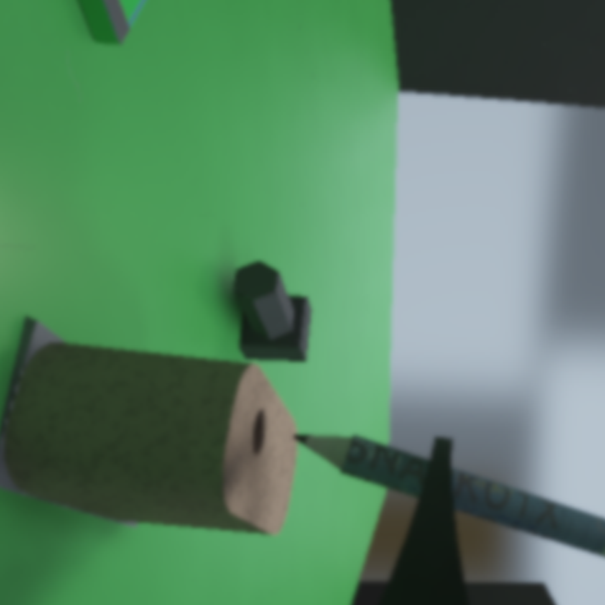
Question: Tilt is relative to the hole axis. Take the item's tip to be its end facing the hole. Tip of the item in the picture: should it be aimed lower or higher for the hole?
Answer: lower

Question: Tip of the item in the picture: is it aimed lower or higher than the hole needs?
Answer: higher

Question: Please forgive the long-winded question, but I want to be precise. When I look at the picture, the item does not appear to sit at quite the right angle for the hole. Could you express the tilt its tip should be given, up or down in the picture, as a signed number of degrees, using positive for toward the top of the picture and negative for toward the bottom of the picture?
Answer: -13°

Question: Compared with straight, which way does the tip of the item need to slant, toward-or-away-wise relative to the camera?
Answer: Away from the camera

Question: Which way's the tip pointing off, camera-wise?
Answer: Toward the camera.
